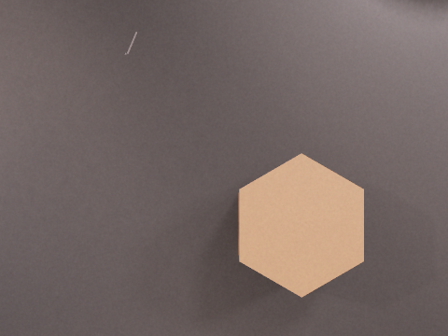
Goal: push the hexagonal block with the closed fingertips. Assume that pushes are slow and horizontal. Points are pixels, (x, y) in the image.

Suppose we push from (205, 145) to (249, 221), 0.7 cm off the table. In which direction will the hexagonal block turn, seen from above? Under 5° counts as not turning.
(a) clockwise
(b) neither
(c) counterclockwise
c
